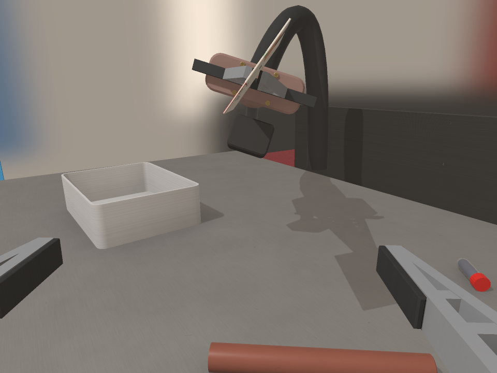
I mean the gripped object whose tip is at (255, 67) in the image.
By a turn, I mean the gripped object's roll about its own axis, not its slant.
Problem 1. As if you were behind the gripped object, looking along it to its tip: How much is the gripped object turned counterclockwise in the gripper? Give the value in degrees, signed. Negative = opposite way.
20
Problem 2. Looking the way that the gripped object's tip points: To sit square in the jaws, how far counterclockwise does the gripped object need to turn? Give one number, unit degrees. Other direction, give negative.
-20
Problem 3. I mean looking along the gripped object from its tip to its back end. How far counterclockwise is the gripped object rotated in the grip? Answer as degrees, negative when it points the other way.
-20
